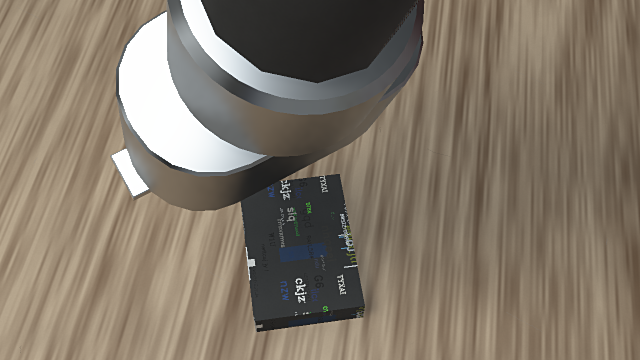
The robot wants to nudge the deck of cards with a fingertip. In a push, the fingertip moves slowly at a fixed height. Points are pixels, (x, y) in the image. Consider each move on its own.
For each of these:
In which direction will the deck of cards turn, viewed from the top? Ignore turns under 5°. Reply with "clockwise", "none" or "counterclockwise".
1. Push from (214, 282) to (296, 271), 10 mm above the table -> counterclockwise
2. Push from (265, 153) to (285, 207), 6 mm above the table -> none
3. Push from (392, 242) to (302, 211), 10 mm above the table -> counterclockwise
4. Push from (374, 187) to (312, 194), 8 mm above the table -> counterclockwise
